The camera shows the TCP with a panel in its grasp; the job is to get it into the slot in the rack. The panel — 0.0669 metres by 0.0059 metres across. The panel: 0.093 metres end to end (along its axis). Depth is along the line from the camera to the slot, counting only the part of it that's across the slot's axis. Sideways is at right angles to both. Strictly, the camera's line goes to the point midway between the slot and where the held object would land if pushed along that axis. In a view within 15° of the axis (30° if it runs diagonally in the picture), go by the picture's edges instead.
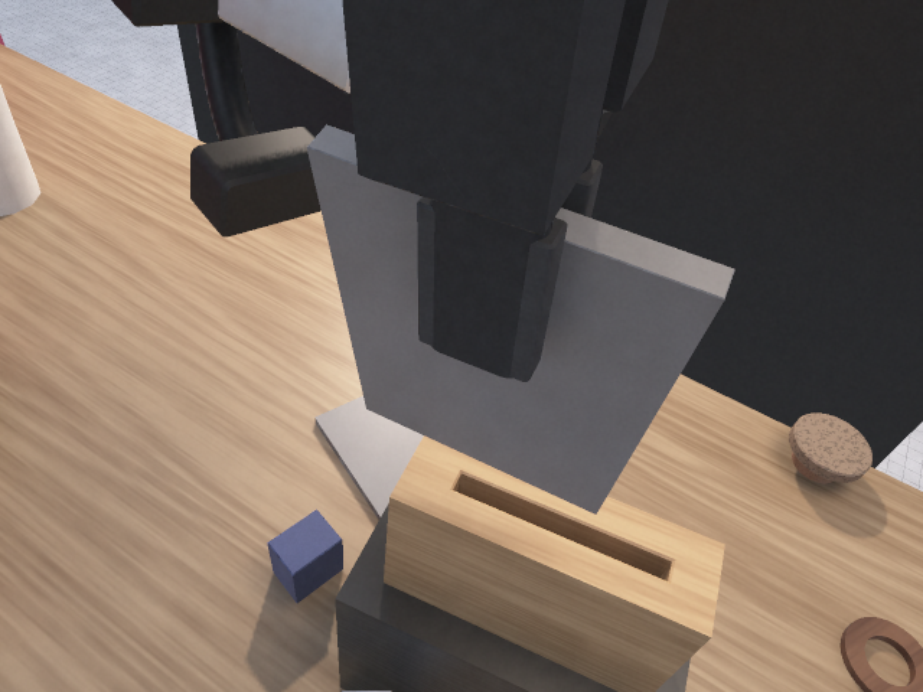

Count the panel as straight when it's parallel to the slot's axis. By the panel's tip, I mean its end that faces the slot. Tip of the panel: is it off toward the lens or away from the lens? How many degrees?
Away from the lens, 13°
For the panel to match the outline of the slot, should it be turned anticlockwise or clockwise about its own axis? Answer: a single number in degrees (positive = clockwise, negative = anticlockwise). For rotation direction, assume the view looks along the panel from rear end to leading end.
-3
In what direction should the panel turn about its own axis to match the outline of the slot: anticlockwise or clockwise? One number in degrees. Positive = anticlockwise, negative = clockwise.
3
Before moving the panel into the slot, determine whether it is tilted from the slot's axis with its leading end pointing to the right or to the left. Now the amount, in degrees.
right, 1 degree
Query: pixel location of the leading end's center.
[480, 450]
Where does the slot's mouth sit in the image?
[560, 524]
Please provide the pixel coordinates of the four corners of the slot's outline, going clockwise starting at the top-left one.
[461, 472], [672, 560], [668, 580], [453, 489]
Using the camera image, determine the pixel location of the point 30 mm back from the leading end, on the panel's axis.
[486, 398]
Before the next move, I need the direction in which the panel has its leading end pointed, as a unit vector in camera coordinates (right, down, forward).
[0.00, 0.52, 0.85]
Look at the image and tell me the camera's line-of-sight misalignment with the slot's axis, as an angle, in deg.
32 degrees
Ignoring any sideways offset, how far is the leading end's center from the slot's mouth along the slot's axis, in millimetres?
32.2 mm
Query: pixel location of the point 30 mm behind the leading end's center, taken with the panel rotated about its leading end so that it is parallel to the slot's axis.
[498, 377]
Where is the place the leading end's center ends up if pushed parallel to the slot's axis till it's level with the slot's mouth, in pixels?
[466, 511]
